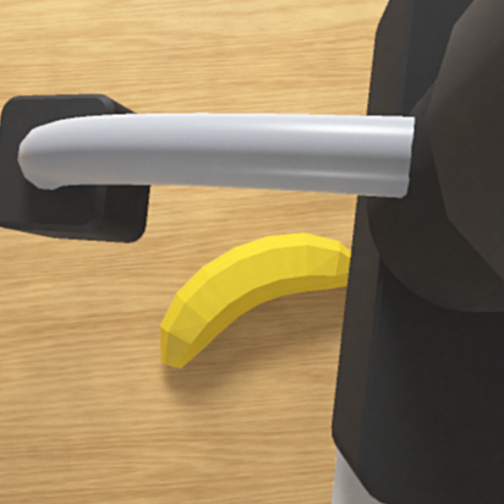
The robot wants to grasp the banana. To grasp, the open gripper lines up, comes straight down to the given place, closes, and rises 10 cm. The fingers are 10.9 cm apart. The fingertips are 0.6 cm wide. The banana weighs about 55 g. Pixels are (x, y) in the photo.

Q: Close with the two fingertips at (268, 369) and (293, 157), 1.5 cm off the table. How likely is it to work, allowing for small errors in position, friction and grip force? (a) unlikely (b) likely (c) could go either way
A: c
